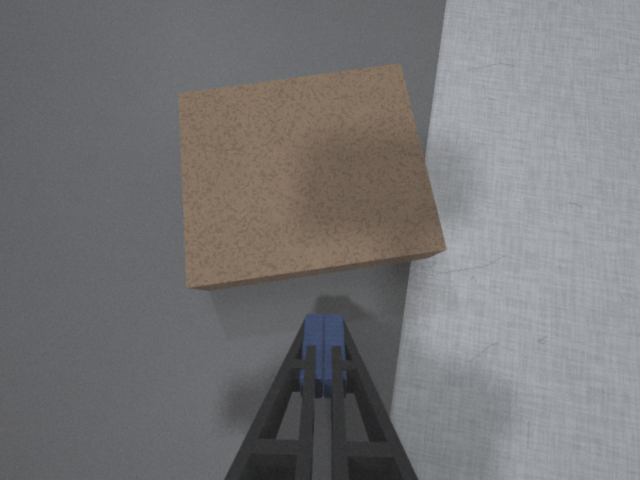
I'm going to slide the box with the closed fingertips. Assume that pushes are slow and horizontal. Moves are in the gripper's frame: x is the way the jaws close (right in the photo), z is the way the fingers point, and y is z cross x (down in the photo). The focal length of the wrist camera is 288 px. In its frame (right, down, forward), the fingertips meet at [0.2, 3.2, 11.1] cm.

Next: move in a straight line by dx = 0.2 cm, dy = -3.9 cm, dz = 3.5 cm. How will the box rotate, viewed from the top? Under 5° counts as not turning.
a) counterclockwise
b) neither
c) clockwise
a
